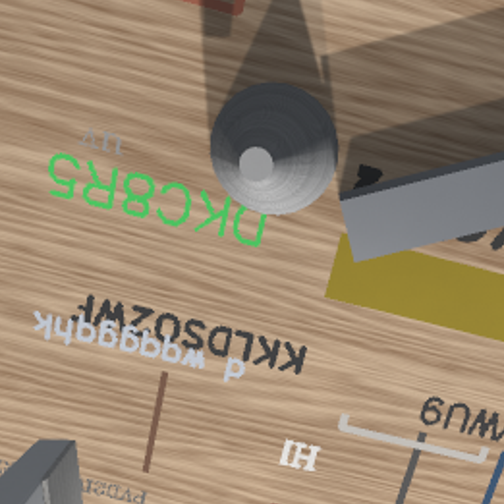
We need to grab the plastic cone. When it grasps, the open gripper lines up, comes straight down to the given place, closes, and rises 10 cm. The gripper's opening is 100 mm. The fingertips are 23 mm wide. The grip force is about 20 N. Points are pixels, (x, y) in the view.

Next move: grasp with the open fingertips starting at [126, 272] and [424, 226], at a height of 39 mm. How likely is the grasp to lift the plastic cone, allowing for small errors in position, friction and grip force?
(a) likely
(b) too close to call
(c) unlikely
c
